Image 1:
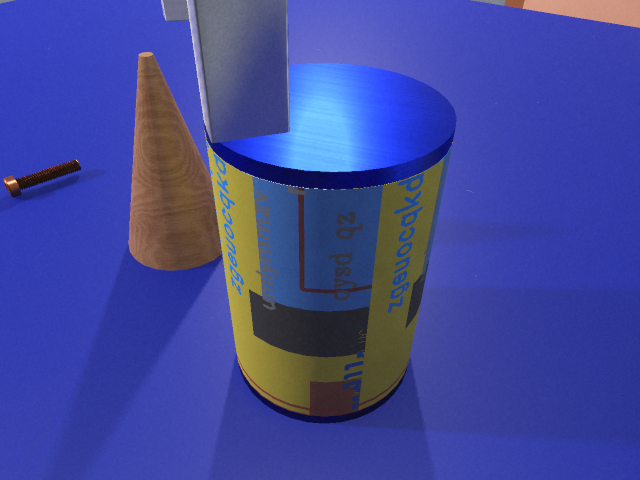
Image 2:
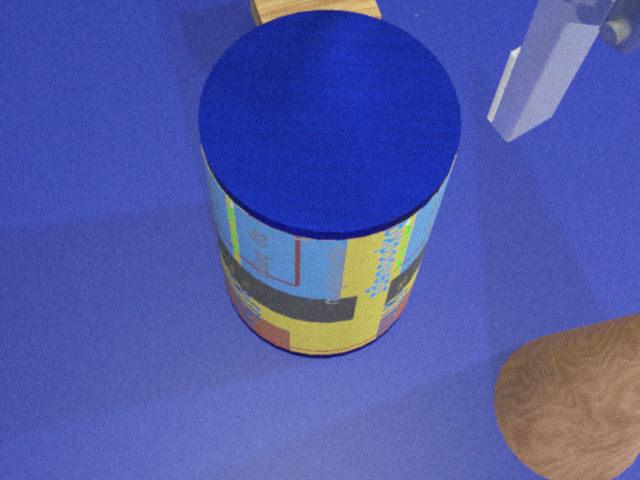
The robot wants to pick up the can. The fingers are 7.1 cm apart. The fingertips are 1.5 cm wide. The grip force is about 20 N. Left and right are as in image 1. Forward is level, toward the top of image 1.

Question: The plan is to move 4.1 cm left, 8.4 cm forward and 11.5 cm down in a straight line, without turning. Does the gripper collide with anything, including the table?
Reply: Yes
